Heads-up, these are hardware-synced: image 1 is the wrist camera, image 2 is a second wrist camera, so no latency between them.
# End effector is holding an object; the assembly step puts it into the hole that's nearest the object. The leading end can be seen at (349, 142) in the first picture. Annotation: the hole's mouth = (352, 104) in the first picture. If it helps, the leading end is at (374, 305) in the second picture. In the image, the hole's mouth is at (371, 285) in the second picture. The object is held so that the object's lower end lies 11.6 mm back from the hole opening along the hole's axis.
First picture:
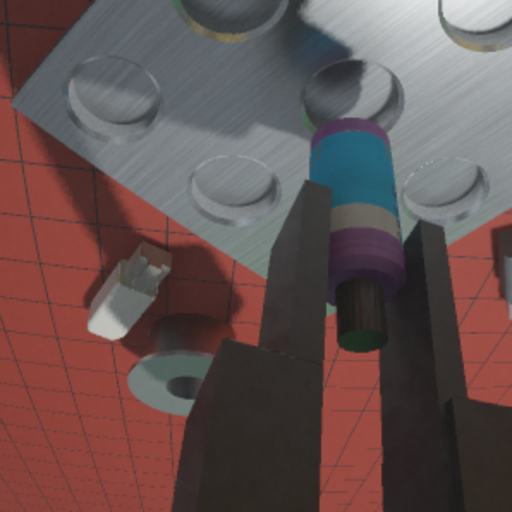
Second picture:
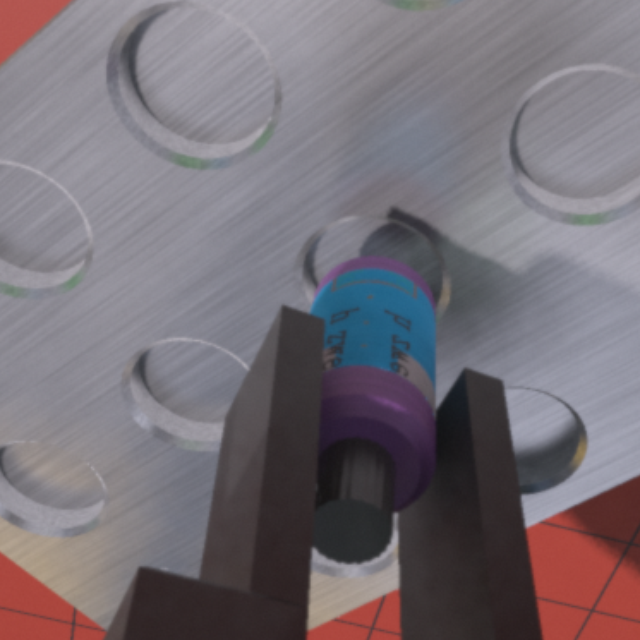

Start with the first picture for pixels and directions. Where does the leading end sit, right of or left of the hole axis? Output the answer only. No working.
Left
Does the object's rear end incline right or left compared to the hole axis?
Left
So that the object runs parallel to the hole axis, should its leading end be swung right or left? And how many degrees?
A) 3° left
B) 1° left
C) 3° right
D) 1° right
A
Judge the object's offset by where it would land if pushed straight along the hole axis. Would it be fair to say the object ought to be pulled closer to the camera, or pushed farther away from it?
pulled
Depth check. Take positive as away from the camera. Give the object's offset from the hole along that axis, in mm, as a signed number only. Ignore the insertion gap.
+3.2
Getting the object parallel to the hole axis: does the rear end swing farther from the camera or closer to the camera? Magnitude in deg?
5° closer
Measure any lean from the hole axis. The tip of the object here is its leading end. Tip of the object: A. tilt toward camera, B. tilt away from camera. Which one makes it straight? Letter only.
B
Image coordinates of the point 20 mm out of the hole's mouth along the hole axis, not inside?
(359, 152)
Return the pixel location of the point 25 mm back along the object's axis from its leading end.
(354, 219)
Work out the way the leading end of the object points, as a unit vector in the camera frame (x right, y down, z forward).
[-0.09, -0.74, 0.67]
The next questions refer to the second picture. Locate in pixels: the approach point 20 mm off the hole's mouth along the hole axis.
(358, 351)
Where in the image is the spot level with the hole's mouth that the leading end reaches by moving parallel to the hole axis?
(381, 269)
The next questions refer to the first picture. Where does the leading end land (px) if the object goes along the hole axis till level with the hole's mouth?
(345, 115)
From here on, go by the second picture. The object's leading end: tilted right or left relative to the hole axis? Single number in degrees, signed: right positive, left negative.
-2
